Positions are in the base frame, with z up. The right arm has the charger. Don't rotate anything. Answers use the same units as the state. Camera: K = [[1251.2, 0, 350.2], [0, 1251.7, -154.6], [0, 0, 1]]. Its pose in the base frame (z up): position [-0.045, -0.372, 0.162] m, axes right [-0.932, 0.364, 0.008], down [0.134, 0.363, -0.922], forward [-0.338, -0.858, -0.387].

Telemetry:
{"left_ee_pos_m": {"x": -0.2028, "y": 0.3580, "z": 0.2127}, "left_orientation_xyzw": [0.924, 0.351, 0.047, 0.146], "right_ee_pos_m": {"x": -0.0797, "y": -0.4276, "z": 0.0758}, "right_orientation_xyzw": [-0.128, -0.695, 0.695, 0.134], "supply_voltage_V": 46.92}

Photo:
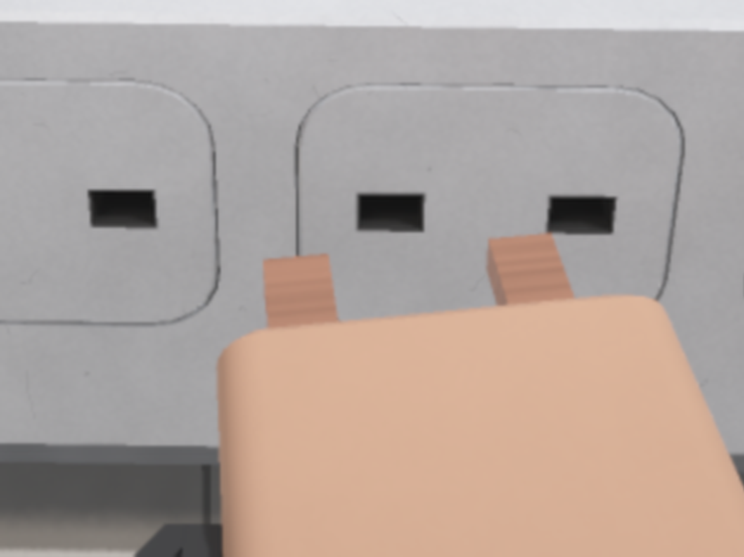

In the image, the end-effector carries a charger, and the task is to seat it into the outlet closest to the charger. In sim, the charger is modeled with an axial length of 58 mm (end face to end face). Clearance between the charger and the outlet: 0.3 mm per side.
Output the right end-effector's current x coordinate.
-0.0797
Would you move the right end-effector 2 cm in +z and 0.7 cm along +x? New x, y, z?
{"x": -0.0727, "y": -0.4276, "z": 0.0958}
